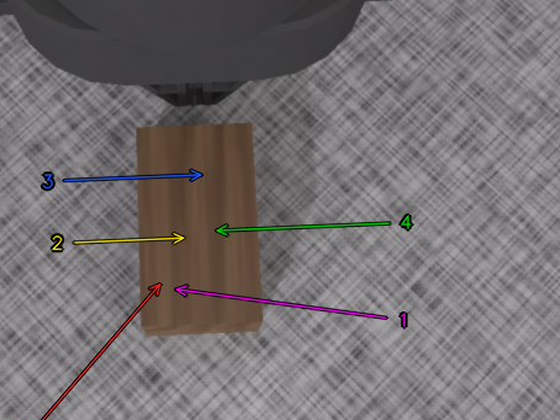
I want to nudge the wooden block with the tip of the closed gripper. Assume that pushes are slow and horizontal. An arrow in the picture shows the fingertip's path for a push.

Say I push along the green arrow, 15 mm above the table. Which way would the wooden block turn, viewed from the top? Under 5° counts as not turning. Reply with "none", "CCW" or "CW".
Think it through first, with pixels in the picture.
The push goes from (389, 223) to (217, 230).
In the picture, it goes mostly left.
The center of mass is at (198, 232).
The push's line passes through the center of mass.
Pushing left, through the center of mass, slides it with almost no turn.
Answer: none
